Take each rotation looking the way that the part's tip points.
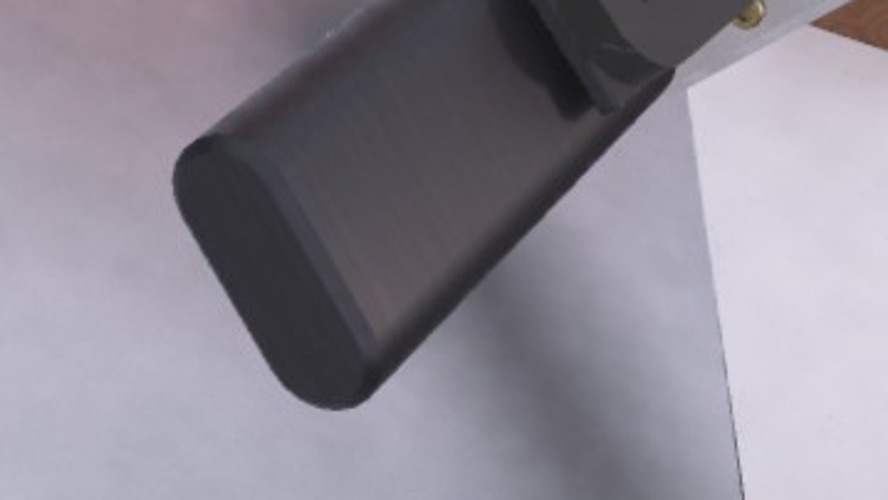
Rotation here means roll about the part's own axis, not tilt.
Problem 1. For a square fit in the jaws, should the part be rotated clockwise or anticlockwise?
clockwise

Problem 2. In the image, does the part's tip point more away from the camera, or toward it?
toward
